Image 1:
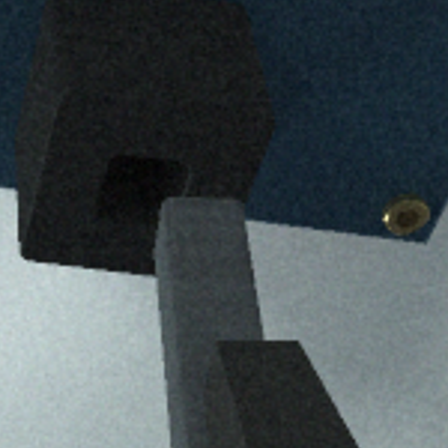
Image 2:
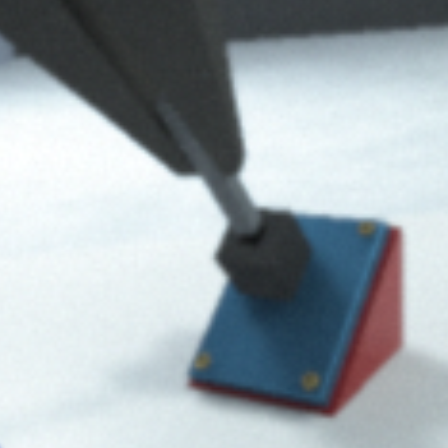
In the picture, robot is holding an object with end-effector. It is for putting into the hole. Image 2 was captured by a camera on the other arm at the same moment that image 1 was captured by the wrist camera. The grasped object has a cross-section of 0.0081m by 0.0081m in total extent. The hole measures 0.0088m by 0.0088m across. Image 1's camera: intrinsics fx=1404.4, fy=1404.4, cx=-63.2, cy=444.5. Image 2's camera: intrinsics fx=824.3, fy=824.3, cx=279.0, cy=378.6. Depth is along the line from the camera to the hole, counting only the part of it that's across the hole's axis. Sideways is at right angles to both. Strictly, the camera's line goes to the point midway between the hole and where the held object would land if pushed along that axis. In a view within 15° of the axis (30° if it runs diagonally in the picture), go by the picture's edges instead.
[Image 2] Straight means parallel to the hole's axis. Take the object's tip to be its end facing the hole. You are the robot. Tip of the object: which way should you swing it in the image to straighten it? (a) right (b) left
a

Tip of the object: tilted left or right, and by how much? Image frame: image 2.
Left by 2°

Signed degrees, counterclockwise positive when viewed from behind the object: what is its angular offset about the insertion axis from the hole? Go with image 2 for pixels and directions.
+8

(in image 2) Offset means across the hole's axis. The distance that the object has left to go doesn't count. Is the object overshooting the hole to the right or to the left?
right

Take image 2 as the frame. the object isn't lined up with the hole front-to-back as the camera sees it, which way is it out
forward, toward the camera

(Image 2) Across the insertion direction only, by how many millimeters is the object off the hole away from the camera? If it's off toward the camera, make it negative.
-5.9 mm
